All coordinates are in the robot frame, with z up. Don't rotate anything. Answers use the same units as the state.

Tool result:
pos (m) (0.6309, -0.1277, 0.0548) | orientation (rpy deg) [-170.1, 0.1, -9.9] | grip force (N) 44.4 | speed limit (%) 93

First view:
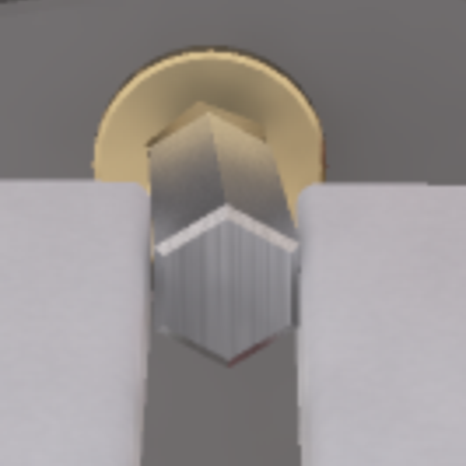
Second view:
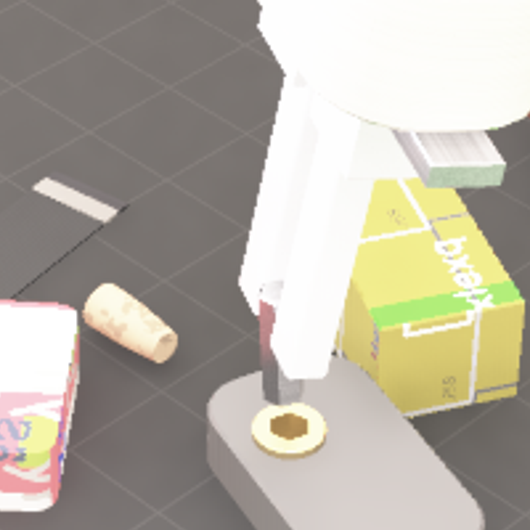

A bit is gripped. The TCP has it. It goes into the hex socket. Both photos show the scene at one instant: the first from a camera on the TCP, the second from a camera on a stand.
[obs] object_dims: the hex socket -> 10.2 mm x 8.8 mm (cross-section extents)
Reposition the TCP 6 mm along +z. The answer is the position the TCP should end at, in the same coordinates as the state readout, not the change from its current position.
(0.6309, -0.1277, 0.0608)
